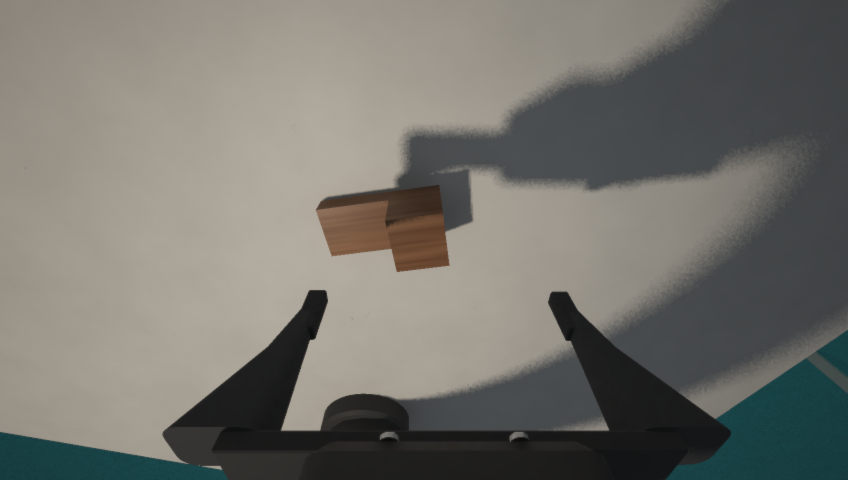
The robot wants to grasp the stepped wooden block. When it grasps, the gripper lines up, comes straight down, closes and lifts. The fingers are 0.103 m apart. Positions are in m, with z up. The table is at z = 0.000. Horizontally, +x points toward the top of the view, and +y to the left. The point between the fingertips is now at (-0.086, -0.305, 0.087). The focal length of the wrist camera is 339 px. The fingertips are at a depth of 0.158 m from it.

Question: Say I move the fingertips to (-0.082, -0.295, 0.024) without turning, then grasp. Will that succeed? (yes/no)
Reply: yes
